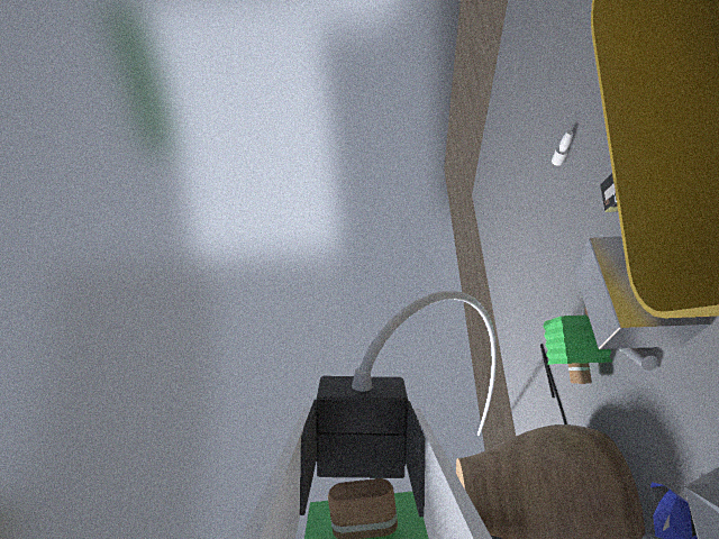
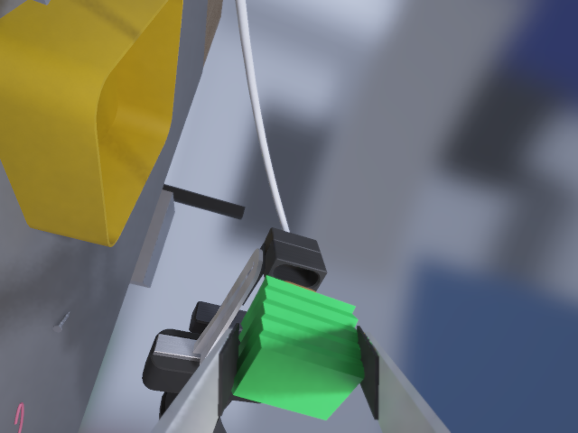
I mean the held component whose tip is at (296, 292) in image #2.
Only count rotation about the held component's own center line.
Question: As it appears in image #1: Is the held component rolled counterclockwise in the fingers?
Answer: yes

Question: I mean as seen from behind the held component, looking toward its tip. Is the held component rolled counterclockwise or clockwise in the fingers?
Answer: clockwise

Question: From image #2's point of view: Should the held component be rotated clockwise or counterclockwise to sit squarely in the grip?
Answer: counterclockwise

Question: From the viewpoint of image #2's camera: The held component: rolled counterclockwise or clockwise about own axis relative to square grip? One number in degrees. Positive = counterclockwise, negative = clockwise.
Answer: -23
